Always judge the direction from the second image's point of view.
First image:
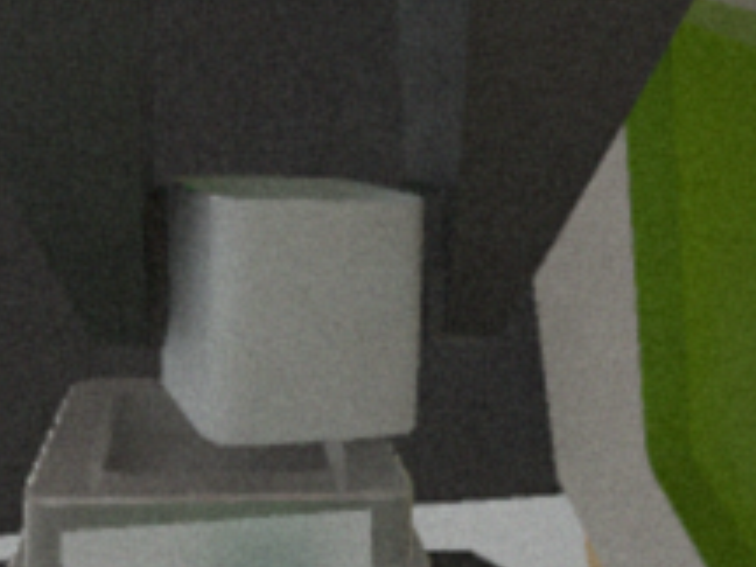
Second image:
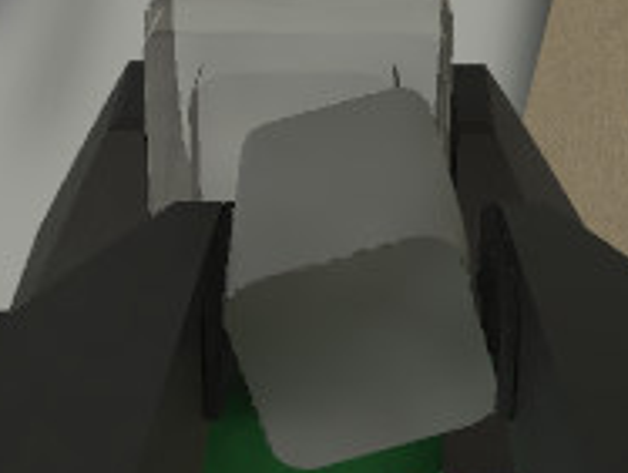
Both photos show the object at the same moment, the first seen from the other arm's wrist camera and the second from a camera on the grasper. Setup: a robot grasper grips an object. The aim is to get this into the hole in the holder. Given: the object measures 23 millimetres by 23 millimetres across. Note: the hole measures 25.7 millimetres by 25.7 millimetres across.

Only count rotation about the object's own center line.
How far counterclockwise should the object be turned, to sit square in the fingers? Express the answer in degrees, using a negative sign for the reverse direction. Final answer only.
-16
